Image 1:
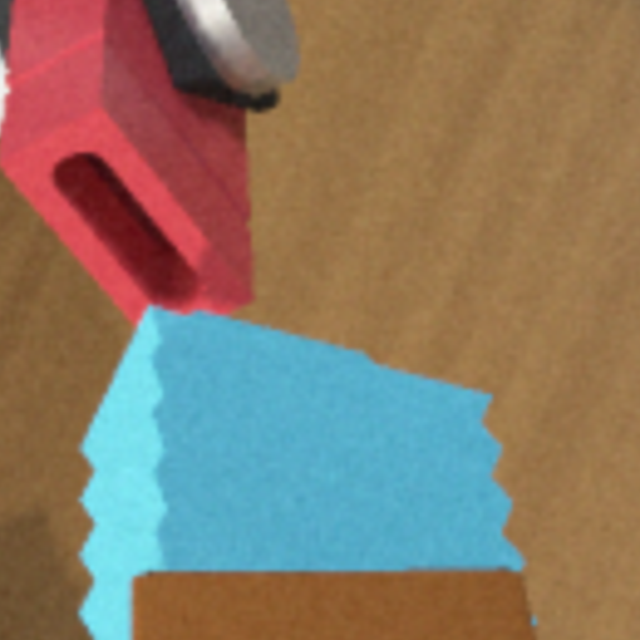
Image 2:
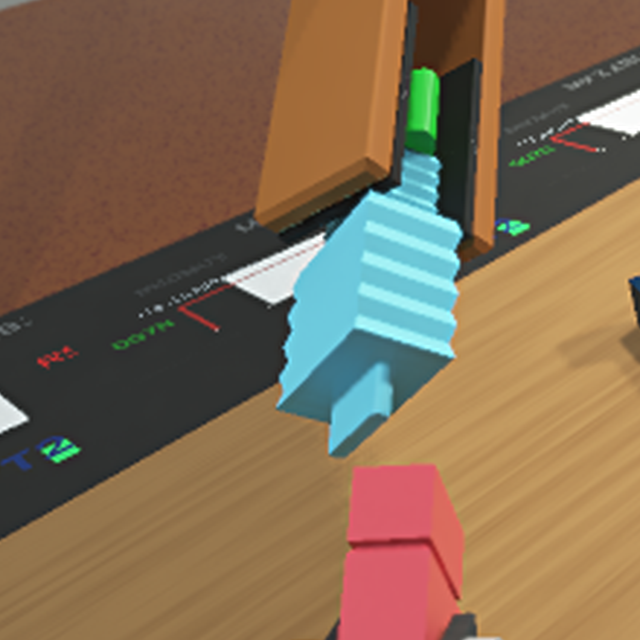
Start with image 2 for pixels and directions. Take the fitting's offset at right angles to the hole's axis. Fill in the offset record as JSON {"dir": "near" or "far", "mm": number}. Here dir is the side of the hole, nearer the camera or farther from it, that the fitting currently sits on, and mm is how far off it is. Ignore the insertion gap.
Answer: {"dir": "far", "mm": 7.3}
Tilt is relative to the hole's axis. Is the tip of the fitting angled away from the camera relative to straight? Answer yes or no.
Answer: no
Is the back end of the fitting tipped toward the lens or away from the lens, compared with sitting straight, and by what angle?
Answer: Away from the lens, 2.2°
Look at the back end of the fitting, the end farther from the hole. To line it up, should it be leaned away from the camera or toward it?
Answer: Toward it
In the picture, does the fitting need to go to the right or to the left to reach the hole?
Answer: It needs to go to the right.
